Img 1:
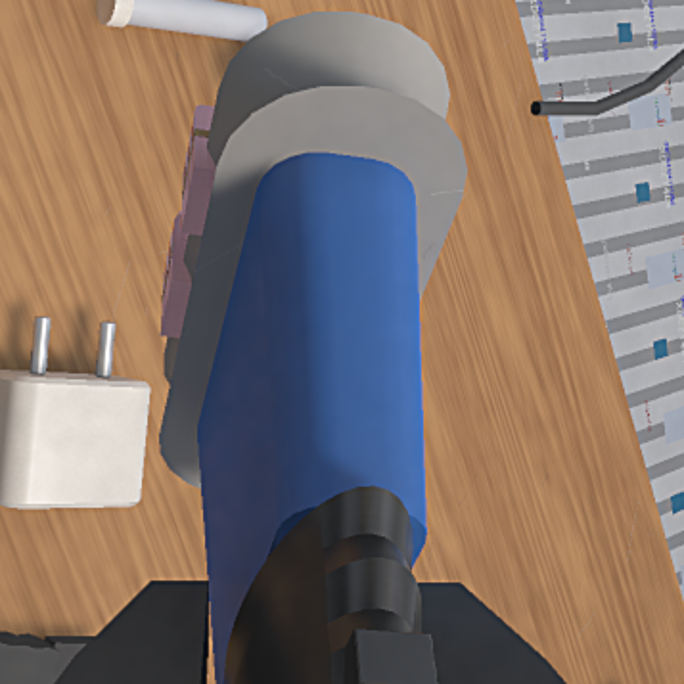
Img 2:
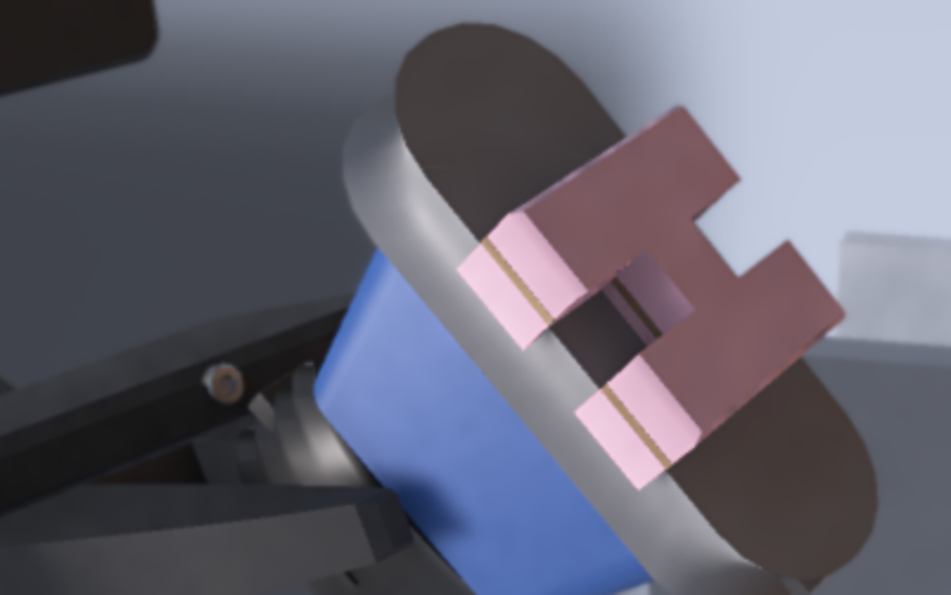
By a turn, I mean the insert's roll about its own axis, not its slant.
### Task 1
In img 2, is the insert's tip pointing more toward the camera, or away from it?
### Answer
toward

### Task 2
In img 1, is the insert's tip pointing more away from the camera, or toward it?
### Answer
away

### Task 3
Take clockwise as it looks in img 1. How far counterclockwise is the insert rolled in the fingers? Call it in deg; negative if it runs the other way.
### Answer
-11

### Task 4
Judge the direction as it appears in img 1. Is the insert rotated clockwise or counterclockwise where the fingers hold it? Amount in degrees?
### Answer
11° clockwise

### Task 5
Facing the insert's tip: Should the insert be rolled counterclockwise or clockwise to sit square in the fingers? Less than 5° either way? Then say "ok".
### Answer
clockwise
